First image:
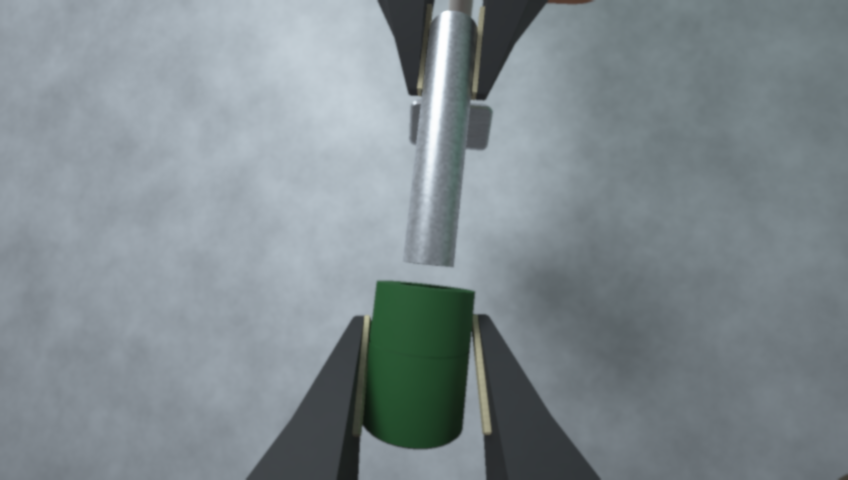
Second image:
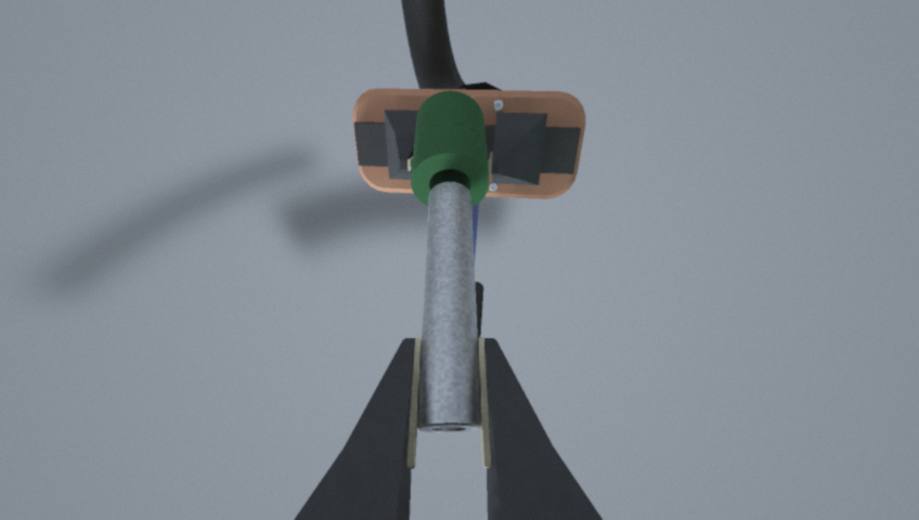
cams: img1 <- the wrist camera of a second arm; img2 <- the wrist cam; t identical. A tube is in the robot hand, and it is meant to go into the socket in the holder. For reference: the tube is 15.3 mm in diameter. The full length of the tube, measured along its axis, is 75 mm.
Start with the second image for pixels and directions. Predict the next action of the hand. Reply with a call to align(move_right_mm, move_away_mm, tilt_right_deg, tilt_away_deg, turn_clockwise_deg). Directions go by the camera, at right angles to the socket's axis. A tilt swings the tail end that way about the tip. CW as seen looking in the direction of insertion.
align(0.0, 0.0, 0, 0, 0)
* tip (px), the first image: [428, 264]
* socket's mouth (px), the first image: [425, 285]
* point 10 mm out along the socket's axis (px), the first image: [429, 252]
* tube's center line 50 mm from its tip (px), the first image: [445, 104]
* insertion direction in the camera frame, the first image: [-0.11, 0.99, -0.09]
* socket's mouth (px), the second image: [450, 185]
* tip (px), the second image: [450, 197]
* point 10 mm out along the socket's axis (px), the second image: [450, 205]
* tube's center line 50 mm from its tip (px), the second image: [449, 329]
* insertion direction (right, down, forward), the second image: [-0.01, -0.84, 0.55]
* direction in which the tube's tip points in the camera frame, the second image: [-0.01, -0.84, 0.55]
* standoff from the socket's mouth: 6.3 mm
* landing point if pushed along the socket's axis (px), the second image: [450, 185]
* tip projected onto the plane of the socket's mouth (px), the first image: [425, 285]
